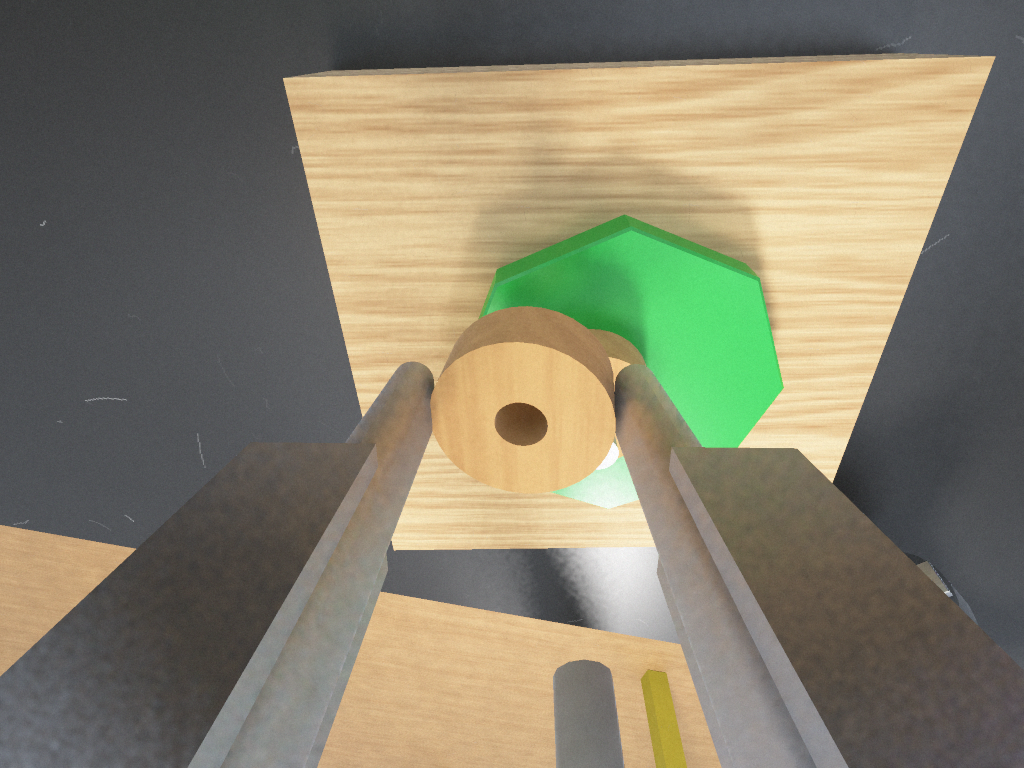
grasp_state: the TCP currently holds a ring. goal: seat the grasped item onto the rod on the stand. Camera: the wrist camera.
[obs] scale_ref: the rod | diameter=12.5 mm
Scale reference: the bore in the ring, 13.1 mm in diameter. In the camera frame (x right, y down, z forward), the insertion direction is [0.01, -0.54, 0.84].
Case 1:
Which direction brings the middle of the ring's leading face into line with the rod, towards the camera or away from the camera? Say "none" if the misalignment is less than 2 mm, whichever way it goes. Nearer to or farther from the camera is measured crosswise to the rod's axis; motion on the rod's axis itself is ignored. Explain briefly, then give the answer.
Leading end at (529, 382), rod at (598, 454)
Gap along the axis ≈ 4.1 mm
Pushed straight on, it lands at (529, 374)
Its miss has a component of 85.7 px towards the camera
Scale that way ≈ 2.74 px/mm
Offset = 85.7 / 2.74 = 31.3 mm
Answer: Away
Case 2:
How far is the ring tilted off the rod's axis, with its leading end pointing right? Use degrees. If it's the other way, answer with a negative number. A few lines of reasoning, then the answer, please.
Leading end at (529, 382)
10 mm back along its center line: (525, 403)
If it were straight, that would be at (529, 403)
The difference has a component of 4.2 px left
At about 3.87 px/mm, that's 4.2 / 3.87 = 1.1 mm
Its back end leans asin(1.1 / 10) = 6° that way, so its leading end points right
Answer: 6
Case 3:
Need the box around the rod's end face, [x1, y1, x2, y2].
[578, 438, 618, 469]
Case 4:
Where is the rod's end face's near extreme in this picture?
(597, 438)
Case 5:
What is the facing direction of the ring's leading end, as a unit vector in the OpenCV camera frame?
[0.12, -0.54, 0.84]
